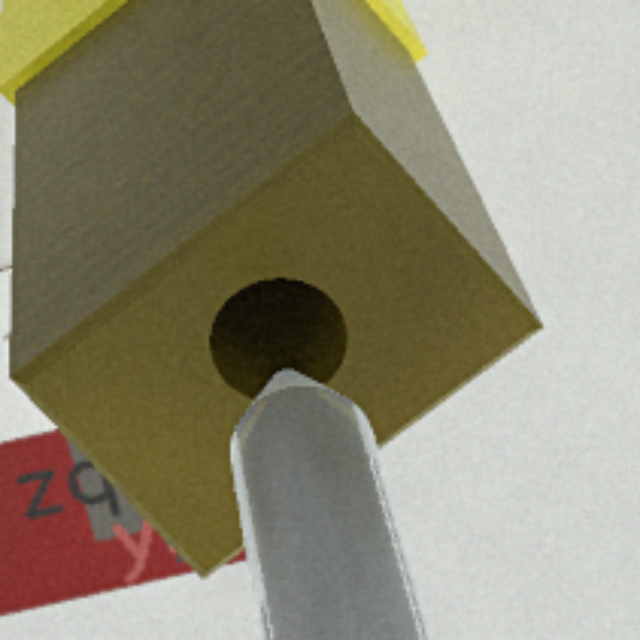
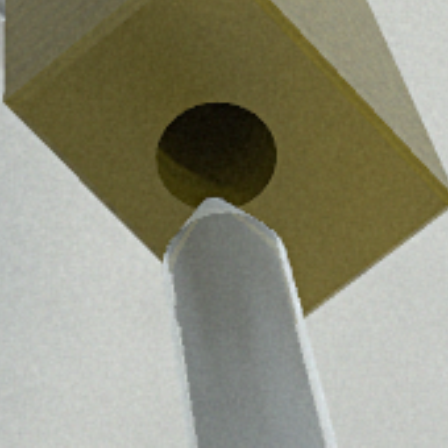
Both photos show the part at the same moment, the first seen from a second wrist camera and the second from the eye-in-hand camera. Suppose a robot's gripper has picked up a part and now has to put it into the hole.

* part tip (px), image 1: (287, 384)
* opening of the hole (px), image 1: (278, 341)
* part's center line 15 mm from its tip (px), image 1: (316, 510)
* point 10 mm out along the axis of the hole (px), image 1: (295, 414)
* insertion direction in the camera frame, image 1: [-0.01, -0.25, 0.97]
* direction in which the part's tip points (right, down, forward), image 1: [-0.01, -0.25, 0.97]
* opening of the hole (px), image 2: (216, 157)
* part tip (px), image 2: (213, 210)
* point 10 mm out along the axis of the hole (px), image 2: (229, 220)
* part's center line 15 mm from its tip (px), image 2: (236, 321)
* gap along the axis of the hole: 8 mm
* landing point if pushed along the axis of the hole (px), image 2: (203, 160)
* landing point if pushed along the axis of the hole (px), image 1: (274, 328)
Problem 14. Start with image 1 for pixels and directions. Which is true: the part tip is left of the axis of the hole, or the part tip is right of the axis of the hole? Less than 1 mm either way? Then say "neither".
neither
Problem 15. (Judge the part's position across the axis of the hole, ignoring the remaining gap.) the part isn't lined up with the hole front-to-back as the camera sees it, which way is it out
forward, toward the camera
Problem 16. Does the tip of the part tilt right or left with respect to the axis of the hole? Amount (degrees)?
0.0°
